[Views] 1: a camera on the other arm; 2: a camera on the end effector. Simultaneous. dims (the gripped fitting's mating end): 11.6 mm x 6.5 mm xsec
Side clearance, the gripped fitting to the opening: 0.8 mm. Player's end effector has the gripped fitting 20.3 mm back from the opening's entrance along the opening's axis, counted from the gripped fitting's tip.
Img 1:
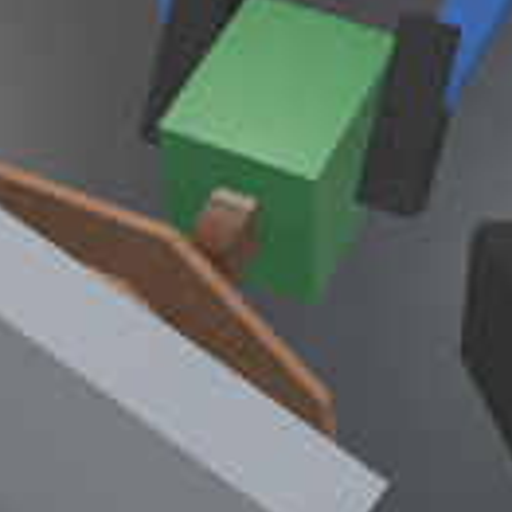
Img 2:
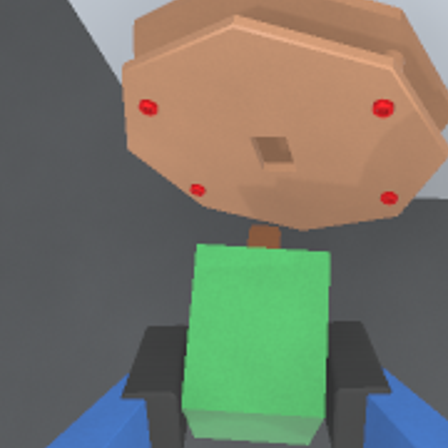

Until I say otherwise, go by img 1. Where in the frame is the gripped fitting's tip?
(207, 268)
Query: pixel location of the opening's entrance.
(136, 373)
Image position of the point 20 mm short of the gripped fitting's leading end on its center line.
(267, 173)
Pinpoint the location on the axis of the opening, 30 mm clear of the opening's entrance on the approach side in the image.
(253, 236)
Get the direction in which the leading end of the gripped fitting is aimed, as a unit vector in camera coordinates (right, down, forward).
[-0.51, 0.75, -0.43]
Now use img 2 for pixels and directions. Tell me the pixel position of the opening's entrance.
(273, 154)
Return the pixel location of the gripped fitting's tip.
(264, 236)
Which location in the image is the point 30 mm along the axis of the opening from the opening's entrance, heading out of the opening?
(248, 280)
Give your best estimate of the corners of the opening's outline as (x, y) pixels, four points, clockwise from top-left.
(249, 136), (286, 137), (296, 172), (262, 170)
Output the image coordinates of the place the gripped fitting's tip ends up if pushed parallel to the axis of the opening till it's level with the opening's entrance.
(281, 152)
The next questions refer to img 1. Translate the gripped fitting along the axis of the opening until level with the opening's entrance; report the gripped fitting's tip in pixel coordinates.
(126, 362)
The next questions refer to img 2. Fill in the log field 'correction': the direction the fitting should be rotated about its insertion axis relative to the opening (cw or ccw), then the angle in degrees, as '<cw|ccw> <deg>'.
ccw 14
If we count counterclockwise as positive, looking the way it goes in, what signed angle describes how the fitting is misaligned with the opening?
-14°
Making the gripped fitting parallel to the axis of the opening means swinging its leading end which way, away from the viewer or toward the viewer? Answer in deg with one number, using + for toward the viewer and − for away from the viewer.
+3
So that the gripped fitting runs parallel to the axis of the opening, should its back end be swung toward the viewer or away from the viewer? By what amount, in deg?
Away, 3 deg
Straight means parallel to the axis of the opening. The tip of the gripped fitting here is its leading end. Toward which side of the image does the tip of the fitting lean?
Left
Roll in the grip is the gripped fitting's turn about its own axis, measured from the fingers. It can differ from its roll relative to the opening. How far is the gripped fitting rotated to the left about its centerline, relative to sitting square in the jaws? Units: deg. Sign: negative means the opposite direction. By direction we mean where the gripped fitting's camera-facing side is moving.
-1
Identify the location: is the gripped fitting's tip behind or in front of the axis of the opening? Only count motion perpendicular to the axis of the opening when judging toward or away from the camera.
In front
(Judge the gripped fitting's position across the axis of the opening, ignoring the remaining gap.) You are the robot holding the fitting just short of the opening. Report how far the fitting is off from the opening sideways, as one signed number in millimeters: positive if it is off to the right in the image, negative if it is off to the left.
+1.5 mm
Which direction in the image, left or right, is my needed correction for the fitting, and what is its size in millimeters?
Left, 1.5 mm
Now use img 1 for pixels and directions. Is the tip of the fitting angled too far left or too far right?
Too far right
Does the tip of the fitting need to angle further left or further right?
Further left
